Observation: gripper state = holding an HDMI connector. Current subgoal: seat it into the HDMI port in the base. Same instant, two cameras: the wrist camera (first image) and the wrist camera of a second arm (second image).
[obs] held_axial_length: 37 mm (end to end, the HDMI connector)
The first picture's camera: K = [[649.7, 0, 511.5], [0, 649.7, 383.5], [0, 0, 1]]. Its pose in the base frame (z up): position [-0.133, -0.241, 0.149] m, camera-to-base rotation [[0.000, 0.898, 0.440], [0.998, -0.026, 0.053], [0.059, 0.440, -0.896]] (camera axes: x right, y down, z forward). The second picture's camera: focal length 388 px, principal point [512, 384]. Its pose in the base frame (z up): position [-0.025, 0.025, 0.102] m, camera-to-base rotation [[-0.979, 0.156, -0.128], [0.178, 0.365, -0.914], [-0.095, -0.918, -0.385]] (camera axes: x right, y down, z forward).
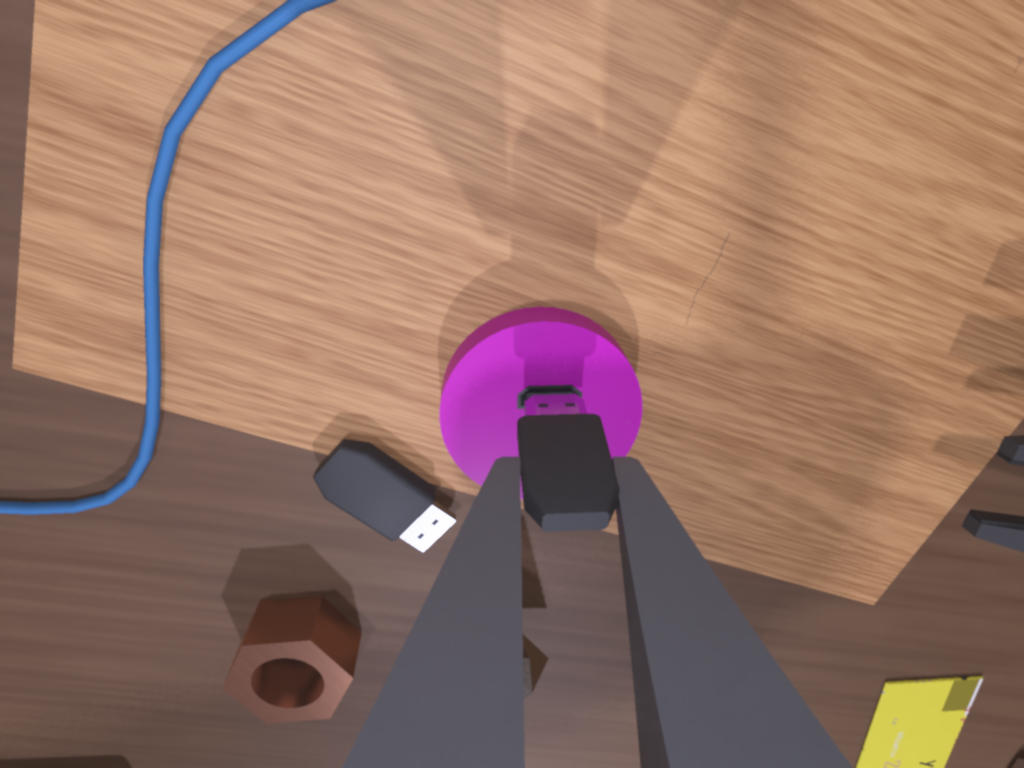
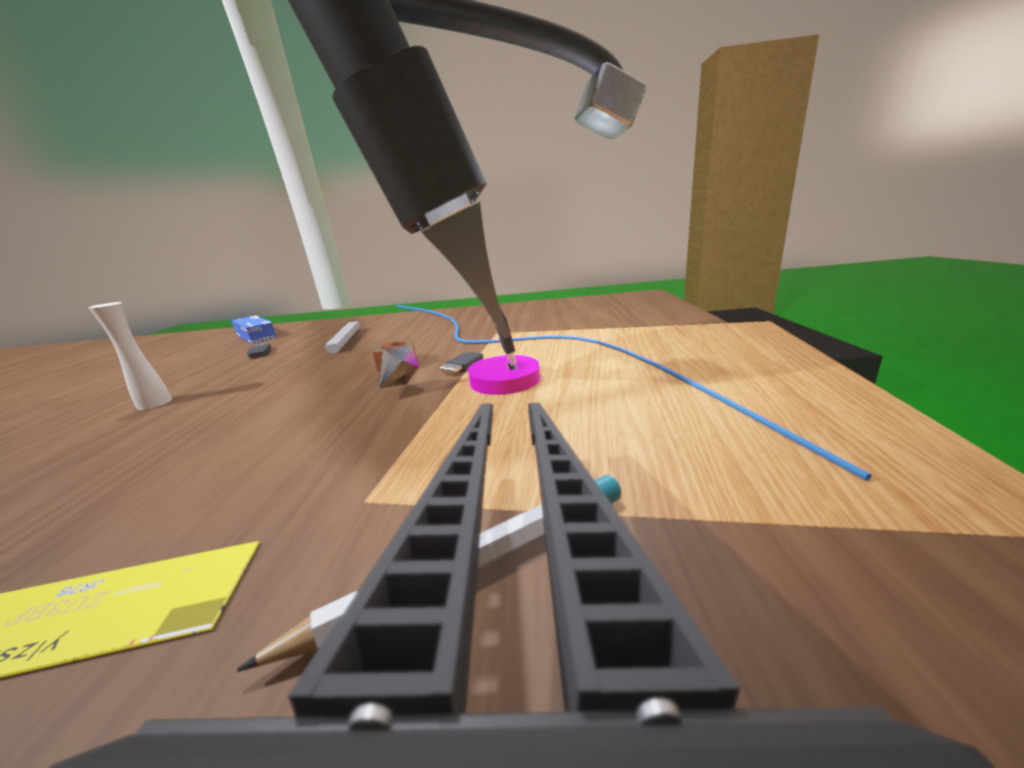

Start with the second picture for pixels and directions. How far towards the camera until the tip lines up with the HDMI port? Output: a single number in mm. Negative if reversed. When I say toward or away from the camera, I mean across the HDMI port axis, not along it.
-0.5
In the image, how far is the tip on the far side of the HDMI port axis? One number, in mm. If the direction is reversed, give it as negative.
-0.5
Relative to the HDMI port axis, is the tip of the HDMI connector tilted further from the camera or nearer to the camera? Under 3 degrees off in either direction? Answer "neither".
neither
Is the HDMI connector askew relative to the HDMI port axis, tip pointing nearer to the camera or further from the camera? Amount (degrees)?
1.3 degrees further
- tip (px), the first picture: [554, 401]
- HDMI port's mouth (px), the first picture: [549, 396]
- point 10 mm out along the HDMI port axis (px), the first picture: [554, 416]
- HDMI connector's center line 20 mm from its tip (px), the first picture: [564, 459]
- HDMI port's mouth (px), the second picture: [512, 366]
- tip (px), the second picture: [512, 361]
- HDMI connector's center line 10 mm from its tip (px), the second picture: [508, 348]
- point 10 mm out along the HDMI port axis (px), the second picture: [510, 352]
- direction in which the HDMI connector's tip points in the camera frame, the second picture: [0.26, 0.88, 0.40]
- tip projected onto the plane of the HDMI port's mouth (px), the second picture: [512, 366]
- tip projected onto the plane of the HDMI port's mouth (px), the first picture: [552, 394]
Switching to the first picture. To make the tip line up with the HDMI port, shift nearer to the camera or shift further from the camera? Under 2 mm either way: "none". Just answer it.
none
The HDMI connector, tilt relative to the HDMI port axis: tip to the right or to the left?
right
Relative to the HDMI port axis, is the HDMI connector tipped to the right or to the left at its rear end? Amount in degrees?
2.5 degrees left
